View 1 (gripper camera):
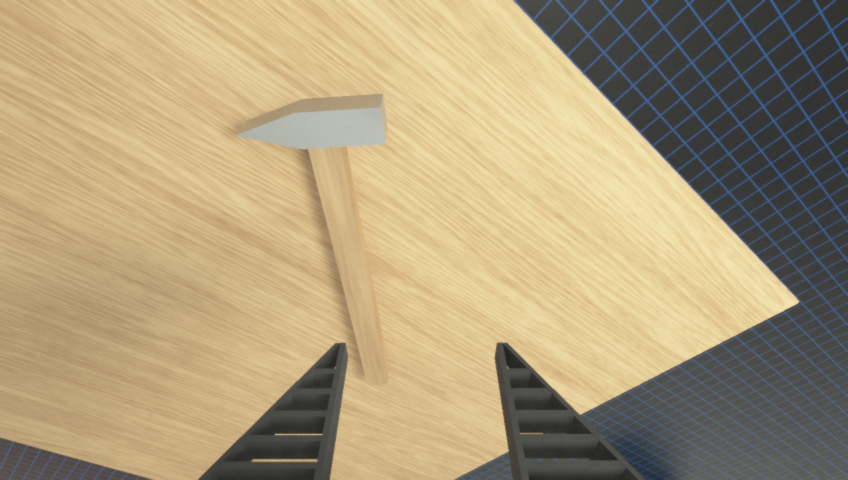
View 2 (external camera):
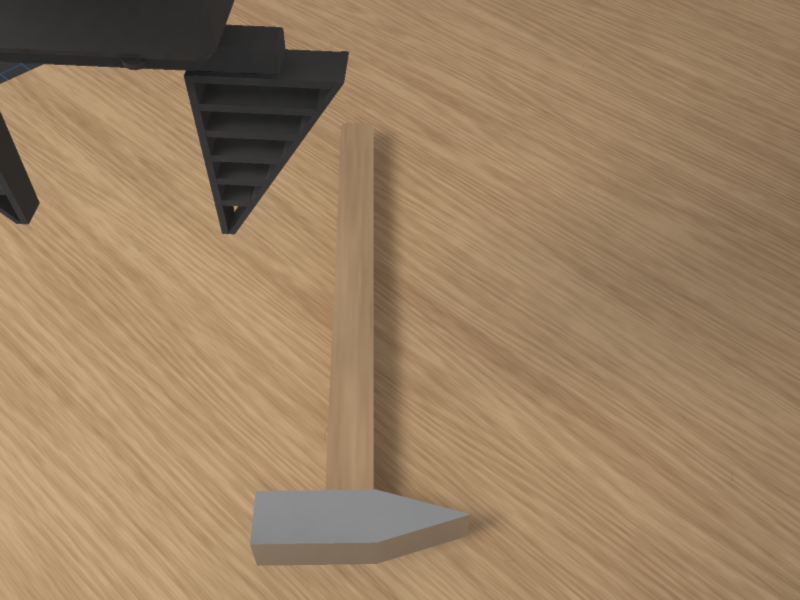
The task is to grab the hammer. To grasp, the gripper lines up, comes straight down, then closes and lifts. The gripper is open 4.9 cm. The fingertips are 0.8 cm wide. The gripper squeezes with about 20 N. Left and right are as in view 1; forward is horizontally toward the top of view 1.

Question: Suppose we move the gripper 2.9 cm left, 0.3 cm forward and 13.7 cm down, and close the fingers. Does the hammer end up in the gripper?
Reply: No

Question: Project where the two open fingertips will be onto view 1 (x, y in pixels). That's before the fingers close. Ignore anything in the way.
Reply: (328, 152) and (413, 152)

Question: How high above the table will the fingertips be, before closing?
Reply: 0.7 cm

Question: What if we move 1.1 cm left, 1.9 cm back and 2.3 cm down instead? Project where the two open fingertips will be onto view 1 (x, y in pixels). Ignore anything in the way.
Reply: (332, 333) and (455, 333)

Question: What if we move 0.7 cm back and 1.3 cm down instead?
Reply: (354, 332) and (488, 332)

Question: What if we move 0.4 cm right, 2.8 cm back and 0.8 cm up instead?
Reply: (365, 417) and (503, 417)

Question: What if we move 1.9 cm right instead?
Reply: (404, 350) and (552, 349)

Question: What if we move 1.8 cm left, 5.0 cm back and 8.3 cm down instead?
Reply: (345, 284) and (434, 284)

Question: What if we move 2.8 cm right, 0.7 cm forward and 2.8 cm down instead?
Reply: (431, 275) and (562, 275)

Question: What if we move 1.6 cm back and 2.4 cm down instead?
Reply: (359, 327) and (483, 327)

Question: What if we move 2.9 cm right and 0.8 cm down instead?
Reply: (433, 330) and (575, 330)
